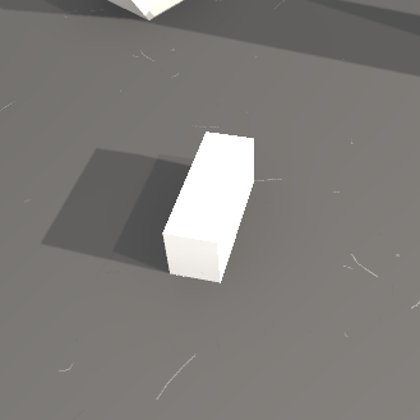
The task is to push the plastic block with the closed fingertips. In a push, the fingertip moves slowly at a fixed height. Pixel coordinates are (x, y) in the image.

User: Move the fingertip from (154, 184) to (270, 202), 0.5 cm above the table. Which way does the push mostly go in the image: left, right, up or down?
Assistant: right

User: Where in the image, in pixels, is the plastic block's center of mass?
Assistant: (212, 203)

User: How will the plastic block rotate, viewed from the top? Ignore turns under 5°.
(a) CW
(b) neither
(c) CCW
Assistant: a
